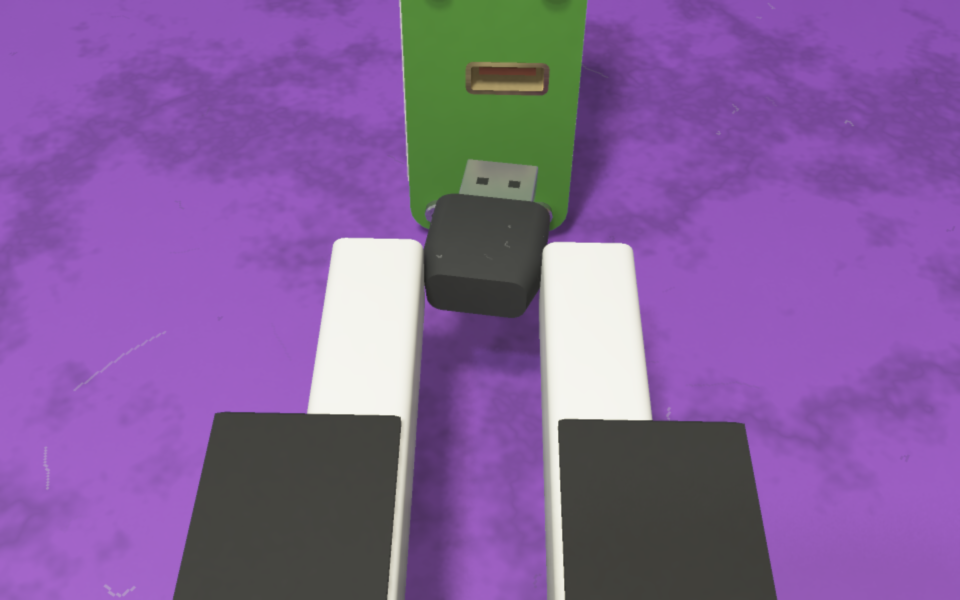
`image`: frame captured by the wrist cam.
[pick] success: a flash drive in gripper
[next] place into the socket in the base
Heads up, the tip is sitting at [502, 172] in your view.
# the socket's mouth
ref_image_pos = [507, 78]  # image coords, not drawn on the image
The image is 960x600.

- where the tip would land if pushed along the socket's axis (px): [502, 130]
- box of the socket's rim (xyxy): [470, 66, 544, 91]
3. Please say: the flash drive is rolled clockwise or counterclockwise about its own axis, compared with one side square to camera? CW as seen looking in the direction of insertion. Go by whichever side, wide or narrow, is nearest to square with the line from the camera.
counterclockwise
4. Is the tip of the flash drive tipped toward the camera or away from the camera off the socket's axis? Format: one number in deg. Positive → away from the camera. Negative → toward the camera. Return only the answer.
3
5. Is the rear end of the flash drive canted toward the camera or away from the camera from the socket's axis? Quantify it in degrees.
toward, 3°
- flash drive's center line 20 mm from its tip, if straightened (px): [502, 255]
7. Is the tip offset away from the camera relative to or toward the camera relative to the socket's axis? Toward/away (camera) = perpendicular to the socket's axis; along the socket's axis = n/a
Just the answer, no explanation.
away
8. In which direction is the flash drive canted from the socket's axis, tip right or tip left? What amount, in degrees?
right, 7°
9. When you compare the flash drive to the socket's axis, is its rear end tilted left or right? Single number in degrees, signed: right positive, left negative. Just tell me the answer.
-7
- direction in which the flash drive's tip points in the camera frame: [0.14, -0.69, 0.71]
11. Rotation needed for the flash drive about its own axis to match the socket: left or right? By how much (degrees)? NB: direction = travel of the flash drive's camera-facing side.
0°
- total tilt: 8°
